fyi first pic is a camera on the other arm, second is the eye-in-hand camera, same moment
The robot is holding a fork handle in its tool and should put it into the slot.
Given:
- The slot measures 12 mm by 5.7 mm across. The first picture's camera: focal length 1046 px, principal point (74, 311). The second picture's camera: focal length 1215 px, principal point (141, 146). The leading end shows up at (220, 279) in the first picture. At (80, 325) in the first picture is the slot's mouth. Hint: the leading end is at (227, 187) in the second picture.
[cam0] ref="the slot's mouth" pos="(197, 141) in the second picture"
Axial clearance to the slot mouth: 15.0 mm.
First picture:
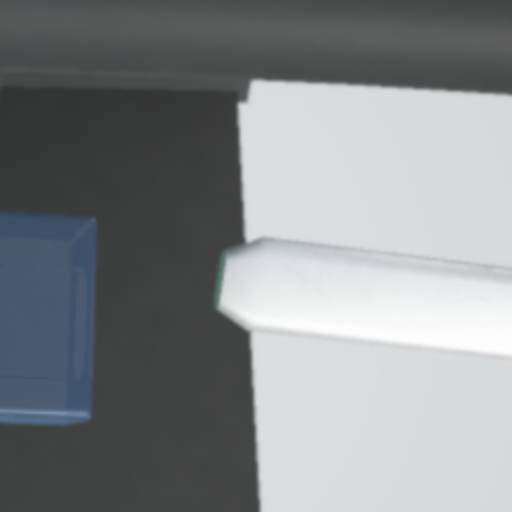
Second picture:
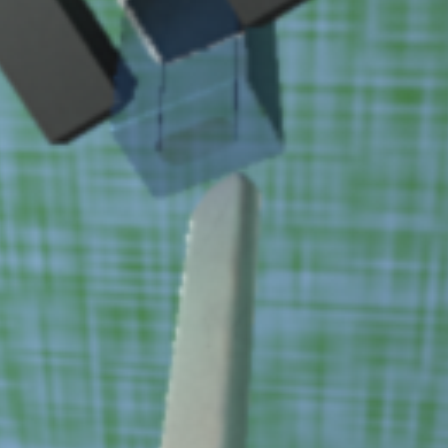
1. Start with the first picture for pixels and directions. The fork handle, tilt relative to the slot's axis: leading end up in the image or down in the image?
up
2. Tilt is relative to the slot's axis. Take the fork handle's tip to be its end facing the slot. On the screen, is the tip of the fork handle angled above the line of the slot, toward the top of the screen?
Yes
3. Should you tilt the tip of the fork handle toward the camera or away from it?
toward
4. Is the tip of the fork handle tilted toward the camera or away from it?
away
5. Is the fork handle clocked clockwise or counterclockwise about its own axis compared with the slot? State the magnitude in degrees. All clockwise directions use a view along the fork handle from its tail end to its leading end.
counterclockwise, 16°
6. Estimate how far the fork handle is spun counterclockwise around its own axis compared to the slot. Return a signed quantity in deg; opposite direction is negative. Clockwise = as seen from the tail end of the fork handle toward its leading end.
16
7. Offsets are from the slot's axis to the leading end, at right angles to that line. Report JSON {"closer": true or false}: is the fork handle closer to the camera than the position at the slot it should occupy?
{"closer": true}
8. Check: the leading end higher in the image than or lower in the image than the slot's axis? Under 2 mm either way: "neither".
higher
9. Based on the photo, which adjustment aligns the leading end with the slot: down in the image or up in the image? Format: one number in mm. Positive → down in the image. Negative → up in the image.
5.8
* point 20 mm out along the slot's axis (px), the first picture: (256, 334)
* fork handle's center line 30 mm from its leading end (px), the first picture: (476, 310)
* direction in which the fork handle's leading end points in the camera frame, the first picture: [-0.98, -0.11, -0.14]
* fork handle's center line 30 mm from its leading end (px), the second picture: (211, 361)
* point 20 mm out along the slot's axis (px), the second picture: (195, 237)
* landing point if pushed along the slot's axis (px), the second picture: (227, 117)
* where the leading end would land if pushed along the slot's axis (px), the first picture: (85, 271)
